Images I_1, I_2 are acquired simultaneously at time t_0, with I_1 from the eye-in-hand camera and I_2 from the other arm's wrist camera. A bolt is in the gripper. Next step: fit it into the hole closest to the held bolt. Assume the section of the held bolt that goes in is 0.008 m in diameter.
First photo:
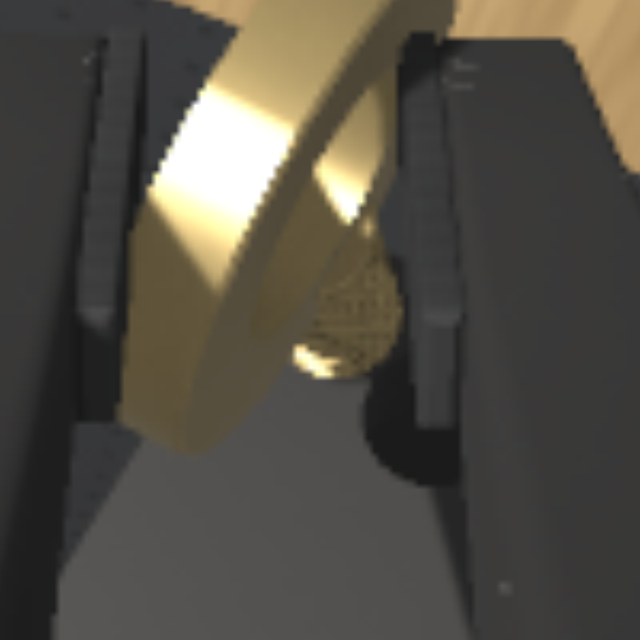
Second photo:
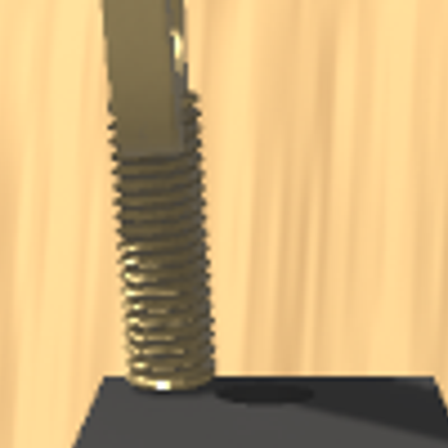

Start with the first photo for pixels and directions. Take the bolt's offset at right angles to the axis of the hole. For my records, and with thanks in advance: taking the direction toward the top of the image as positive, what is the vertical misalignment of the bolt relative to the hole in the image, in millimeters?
+6.1 mm

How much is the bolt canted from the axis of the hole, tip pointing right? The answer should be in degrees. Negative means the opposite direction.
6

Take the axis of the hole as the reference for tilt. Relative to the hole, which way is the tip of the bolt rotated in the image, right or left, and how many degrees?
Right, 6 degrees

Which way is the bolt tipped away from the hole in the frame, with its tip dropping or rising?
rising

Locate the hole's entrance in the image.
[434, 417]

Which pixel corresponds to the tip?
[336, 316]

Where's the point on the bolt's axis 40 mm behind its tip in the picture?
[271, 151]

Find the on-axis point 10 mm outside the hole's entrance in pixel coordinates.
[445, 377]

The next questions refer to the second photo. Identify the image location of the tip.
[172, 377]

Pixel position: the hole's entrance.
[265, 394]

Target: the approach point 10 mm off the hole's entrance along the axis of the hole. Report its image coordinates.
[265, 277]

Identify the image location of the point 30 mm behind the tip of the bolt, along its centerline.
[148, 28]

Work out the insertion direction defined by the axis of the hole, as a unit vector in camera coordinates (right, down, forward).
[0.00, 0.98, 0.19]

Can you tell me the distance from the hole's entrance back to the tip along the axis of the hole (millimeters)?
1.0 mm

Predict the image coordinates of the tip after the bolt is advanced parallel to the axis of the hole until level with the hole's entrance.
[172, 388]

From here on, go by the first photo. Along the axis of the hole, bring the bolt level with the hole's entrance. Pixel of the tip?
[336, 320]

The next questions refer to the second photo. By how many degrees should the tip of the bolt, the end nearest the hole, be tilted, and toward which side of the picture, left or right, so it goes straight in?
3° to the left

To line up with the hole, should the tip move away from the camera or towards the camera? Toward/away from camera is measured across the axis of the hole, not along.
towards

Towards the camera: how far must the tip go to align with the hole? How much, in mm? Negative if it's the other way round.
2.7
